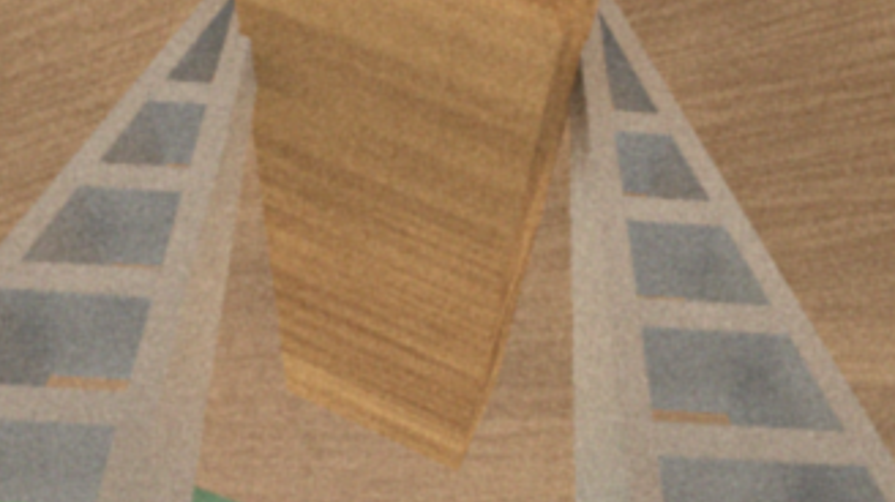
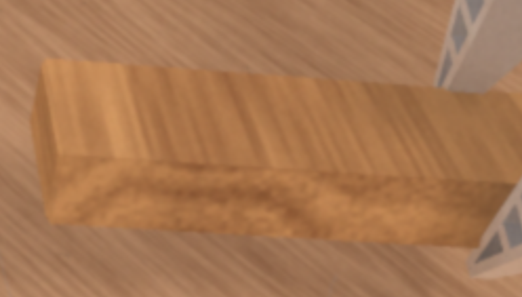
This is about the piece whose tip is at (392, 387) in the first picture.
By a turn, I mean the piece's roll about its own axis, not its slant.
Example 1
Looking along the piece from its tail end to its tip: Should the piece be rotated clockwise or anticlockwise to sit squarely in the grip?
Anticlockwise

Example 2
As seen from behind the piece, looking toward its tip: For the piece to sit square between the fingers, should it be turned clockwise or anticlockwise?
Anticlockwise

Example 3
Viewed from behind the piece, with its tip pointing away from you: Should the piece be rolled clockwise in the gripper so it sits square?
No
